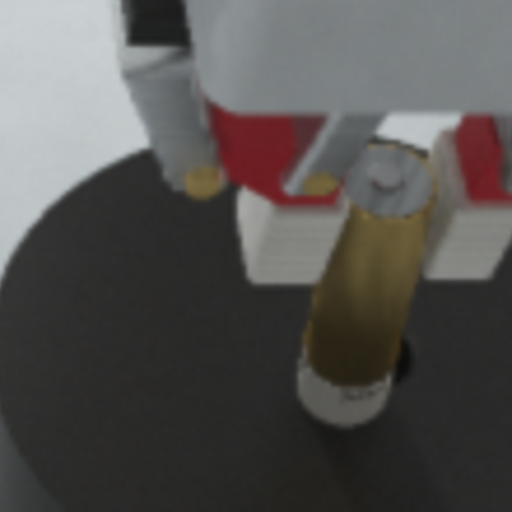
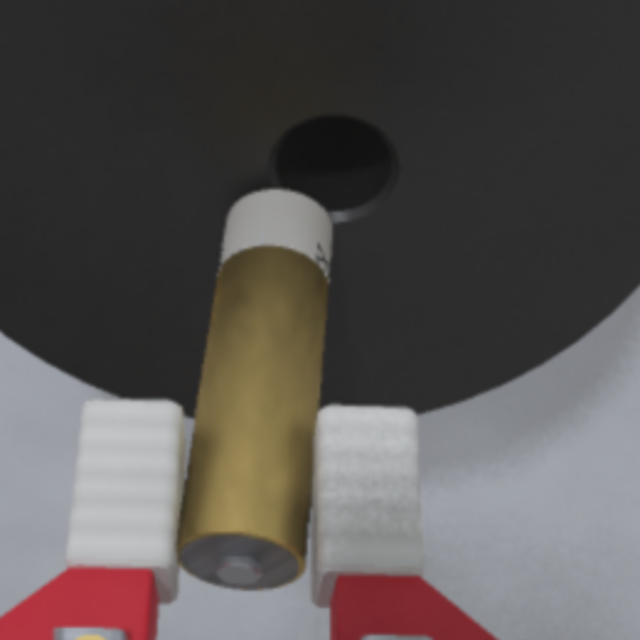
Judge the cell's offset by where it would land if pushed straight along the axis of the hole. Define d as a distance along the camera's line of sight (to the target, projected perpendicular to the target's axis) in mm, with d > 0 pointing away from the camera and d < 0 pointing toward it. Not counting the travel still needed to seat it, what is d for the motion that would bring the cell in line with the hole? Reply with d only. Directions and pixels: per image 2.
-8.8
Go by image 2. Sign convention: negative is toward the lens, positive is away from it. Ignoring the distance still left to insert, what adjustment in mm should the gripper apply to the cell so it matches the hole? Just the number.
-8.8
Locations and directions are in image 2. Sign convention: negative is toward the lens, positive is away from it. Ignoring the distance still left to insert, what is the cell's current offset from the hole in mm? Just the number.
8.8
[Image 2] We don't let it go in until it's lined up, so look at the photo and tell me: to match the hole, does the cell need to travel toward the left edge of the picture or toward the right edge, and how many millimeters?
Toward the right edge, 6.8 mm
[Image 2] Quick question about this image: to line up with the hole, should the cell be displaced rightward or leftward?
It should be displaced rightward.
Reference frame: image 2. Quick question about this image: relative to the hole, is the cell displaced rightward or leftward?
It's displaced leftward.
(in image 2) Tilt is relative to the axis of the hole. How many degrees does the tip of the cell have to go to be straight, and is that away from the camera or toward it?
6°, away from the camera
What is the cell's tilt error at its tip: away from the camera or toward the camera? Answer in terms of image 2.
The tip is off by 6° toward the camera.
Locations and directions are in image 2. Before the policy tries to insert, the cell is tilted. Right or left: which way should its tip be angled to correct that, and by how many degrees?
Left, 3 degrees
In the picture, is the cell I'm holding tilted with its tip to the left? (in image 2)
No
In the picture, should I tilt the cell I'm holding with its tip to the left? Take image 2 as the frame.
Yes
